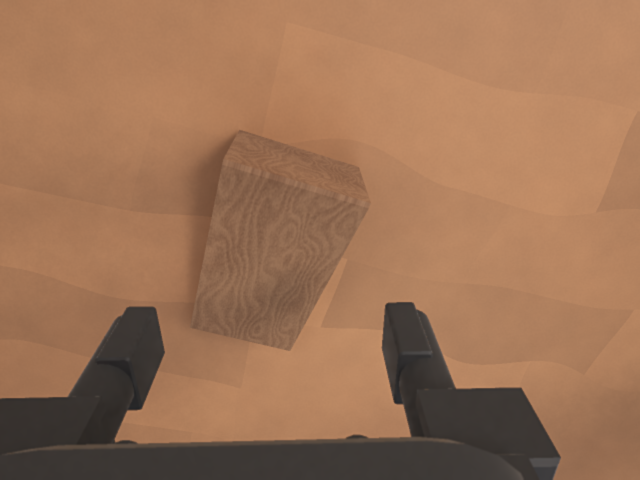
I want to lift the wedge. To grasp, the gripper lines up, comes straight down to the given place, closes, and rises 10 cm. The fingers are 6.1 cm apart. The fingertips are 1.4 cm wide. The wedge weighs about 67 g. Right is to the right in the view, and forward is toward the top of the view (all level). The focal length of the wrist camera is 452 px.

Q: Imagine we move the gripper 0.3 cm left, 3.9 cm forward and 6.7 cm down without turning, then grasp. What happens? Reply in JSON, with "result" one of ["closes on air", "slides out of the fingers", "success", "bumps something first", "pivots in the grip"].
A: {"result": "slides out of the fingers"}

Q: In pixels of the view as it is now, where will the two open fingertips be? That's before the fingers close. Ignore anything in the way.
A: (187, 128) and (353, 127)
